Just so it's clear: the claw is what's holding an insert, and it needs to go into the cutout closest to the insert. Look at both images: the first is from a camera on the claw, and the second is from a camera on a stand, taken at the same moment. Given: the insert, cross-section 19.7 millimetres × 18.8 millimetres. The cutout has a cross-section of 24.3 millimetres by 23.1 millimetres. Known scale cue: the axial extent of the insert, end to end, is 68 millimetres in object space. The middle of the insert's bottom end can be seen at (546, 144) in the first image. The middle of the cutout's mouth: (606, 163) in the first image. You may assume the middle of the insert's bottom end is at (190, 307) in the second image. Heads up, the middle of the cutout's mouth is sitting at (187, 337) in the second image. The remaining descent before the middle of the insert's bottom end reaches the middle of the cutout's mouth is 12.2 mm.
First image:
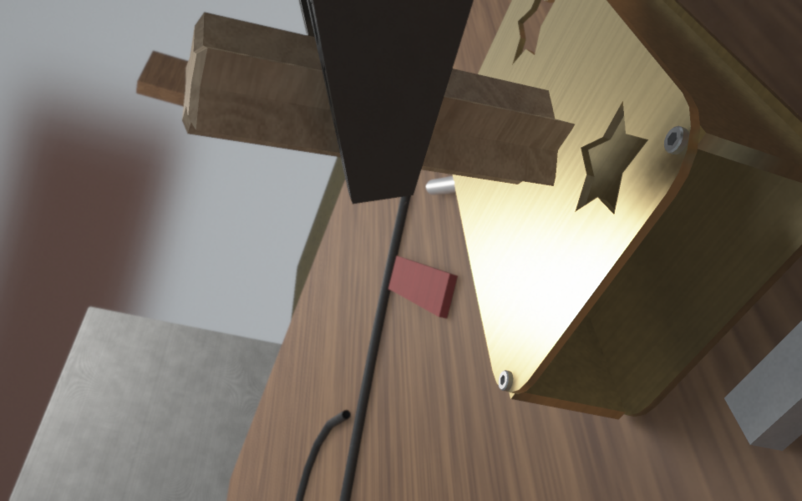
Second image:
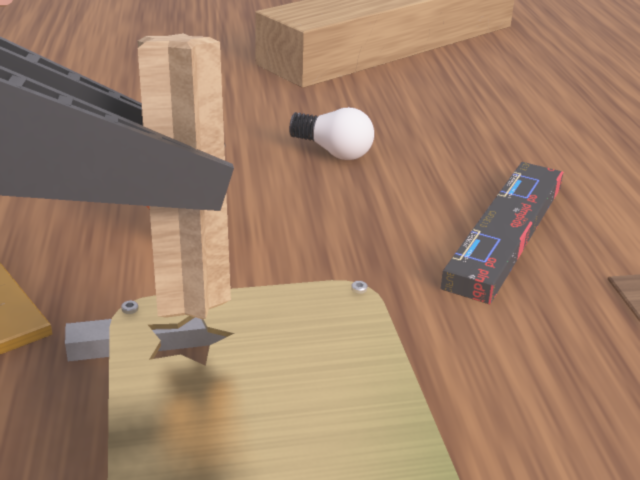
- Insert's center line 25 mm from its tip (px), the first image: (434, 123)
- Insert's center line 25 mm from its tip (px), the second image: (185, 215)
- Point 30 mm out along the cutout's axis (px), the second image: (181, 243)
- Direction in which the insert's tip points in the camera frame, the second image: [0.00, 0.94, 0.35]
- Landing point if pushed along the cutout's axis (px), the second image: (192, 344)
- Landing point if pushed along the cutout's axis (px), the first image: (598, 160)
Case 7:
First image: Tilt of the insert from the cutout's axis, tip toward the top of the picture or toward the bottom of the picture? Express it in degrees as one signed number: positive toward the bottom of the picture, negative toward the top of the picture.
-5
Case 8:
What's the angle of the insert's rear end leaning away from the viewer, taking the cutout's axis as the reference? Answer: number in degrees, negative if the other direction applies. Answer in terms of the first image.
-11
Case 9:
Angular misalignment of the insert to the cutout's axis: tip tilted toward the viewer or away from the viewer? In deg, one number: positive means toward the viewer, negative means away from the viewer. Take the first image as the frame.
-11
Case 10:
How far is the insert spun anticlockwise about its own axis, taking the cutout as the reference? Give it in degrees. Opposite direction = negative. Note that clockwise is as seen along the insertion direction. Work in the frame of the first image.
0
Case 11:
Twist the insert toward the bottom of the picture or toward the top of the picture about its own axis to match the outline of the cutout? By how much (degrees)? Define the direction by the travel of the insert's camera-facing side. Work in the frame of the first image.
0°
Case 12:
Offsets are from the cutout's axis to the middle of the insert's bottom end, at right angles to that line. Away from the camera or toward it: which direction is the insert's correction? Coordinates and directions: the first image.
Toward the camera.
